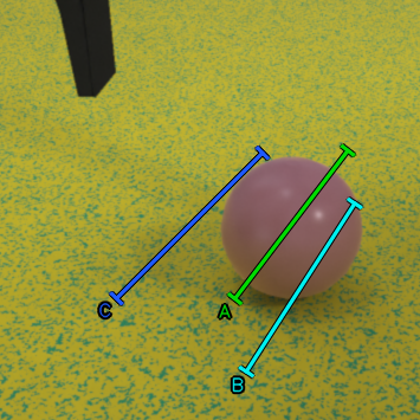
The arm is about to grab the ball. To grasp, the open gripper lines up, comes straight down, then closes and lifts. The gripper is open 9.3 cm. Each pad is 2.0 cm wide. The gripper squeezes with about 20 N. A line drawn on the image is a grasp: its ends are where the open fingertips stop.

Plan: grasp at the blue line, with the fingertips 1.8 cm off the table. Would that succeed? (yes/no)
no
